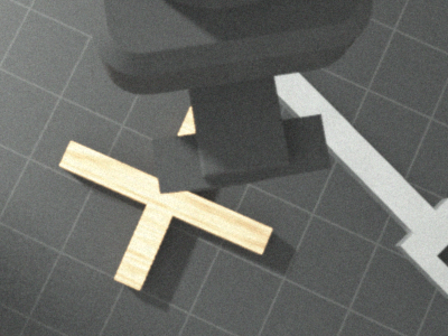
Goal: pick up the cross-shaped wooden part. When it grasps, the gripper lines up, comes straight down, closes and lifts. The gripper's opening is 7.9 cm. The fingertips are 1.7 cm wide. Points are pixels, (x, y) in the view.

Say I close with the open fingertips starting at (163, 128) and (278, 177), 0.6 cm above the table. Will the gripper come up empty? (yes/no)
no
